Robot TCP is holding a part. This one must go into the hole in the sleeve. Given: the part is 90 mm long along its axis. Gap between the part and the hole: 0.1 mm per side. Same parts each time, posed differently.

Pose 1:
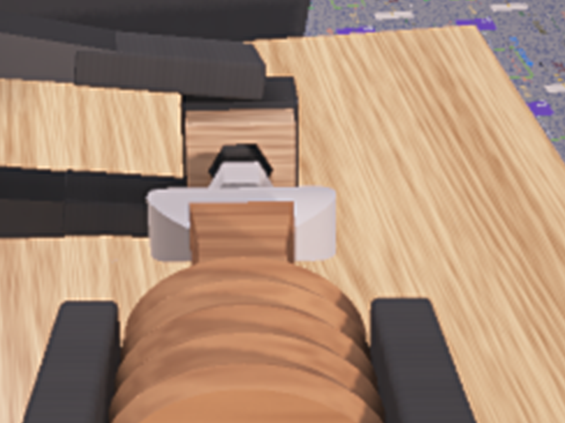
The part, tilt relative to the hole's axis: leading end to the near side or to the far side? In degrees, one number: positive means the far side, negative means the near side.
0

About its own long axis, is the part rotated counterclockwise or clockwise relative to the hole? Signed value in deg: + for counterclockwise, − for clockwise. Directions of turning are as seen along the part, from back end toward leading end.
0

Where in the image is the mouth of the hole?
(240, 170)

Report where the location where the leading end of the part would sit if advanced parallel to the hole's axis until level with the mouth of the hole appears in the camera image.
(240, 170)

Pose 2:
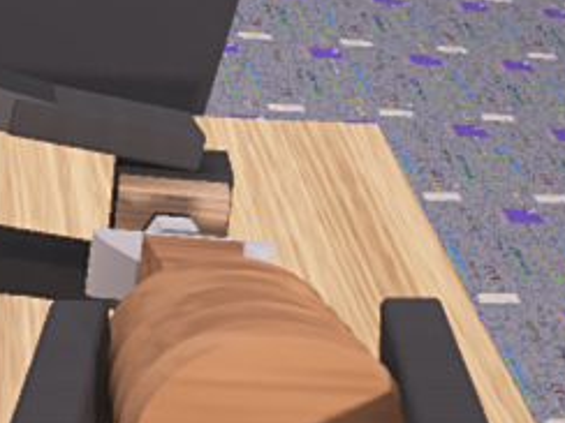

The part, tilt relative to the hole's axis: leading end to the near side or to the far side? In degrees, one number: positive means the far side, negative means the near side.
+6

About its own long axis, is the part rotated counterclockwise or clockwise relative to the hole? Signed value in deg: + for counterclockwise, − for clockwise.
-1

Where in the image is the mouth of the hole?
(169, 241)

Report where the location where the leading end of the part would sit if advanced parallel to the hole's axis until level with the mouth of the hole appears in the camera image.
(169, 241)

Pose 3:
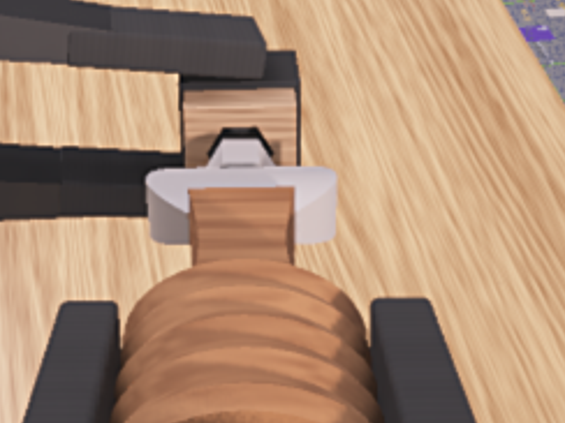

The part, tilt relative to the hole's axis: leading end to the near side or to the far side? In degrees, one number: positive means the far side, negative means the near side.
0

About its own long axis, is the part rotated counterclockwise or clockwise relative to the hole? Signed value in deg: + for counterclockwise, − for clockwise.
0

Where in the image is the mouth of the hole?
(240, 153)

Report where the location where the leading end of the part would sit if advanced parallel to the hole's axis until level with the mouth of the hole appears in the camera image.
(240, 153)

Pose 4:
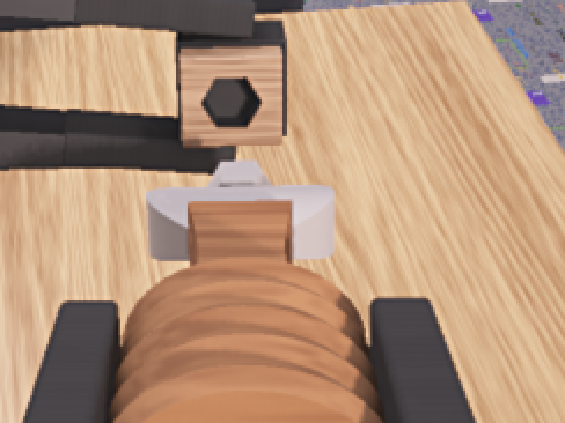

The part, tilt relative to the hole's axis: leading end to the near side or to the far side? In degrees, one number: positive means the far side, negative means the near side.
0

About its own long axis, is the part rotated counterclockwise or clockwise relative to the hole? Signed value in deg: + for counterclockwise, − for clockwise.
0

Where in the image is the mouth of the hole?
(231, 102)

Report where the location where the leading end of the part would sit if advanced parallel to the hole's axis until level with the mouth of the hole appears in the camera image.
(238, 140)

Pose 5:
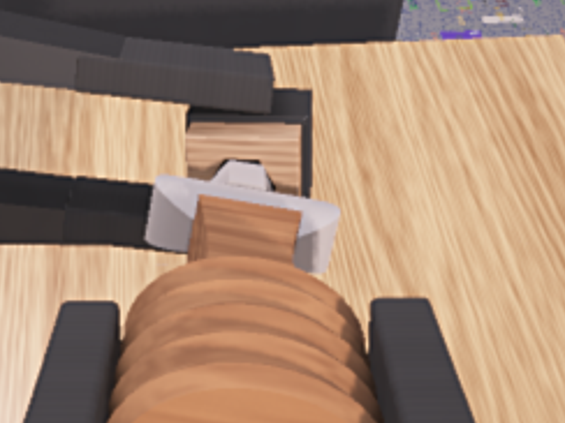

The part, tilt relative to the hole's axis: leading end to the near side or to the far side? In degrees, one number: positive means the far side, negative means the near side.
+2

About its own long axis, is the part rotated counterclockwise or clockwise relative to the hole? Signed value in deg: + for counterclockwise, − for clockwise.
-12

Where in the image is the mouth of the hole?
(242, 186)

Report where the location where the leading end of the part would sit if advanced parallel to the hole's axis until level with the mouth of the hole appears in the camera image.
(241, 187)

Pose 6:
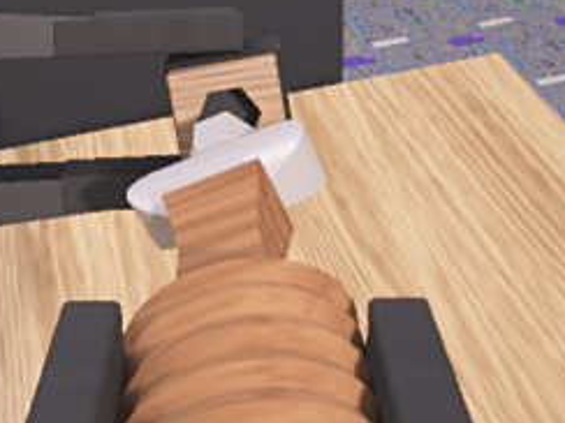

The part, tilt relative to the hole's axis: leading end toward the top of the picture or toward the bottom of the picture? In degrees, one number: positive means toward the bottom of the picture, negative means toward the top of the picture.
-18

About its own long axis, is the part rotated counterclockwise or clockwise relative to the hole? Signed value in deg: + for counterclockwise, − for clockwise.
+14

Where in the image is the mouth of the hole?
(229, 117)

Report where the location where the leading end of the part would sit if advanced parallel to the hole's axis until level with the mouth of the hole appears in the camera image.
(224, 127)

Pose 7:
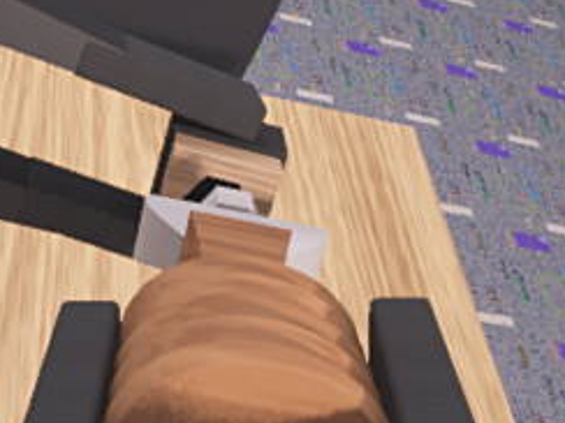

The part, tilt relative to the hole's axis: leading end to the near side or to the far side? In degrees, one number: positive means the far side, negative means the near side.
+3

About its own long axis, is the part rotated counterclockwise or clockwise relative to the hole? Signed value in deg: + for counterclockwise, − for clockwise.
+3

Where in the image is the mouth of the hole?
(215, 206)

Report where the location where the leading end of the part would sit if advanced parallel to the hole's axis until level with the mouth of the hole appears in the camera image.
(227, 209)

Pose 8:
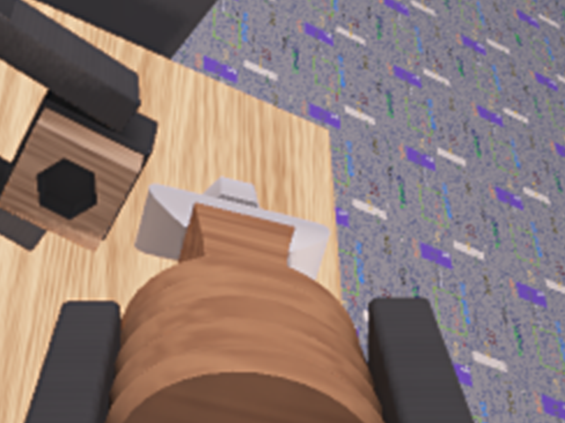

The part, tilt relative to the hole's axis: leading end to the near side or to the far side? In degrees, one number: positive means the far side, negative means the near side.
+4

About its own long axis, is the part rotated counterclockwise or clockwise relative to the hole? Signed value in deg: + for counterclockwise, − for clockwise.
+13

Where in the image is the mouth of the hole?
(66, 189)

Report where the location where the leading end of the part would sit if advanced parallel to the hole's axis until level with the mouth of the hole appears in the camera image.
(229, 204)
